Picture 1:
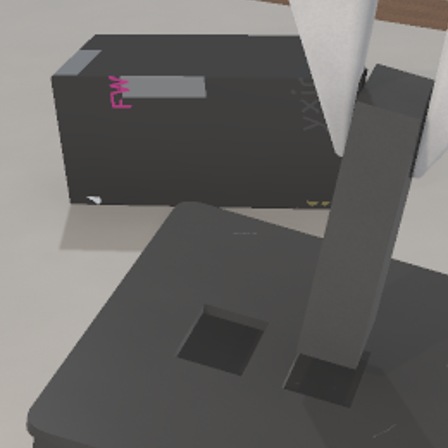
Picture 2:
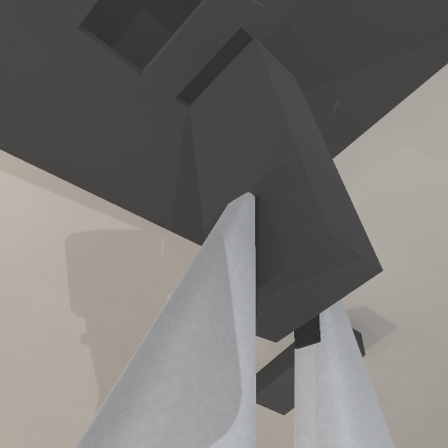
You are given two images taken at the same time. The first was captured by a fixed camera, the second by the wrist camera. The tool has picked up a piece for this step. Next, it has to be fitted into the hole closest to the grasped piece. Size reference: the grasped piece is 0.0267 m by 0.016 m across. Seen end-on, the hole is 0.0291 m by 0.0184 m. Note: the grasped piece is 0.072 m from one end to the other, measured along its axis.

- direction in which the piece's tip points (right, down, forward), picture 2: [-0.25, -0.72, 0.65]
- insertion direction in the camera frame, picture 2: [-0.25, -0.72, 0.65]
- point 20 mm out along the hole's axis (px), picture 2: (239, 121)
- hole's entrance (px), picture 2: (230, 85)

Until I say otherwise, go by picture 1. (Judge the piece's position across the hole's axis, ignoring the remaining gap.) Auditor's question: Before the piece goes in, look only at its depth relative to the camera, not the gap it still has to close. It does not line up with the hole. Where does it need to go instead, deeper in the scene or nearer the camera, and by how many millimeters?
Nearer the camera, 3.5 mm

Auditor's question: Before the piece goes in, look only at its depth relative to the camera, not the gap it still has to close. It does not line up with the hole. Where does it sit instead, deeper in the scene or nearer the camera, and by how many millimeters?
Deeper in the scene, 3.5 mm
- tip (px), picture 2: (242, 91)
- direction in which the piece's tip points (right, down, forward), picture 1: [-0.23, 0.85, 0.46]
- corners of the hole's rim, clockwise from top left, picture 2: (241, 26), (285, 71), (221, 133), (174, 99)
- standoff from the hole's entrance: 8.7 mm

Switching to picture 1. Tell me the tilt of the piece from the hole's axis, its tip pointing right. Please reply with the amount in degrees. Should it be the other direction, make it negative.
0
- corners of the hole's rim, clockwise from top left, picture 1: (306, 333), (371, 352), (349, 408), (281, 388)
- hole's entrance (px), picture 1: (327, 369)
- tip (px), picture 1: (336, 335)
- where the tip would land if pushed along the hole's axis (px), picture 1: (329, 362)
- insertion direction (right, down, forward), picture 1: [-0.23, 0.85, 0.46]
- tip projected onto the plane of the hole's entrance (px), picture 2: (238, 76)
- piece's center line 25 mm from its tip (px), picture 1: (356, 255)
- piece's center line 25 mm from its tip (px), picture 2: (256, 142)
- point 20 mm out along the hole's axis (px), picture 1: (343, 306)

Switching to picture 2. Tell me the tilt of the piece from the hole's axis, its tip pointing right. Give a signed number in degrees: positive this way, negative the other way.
0
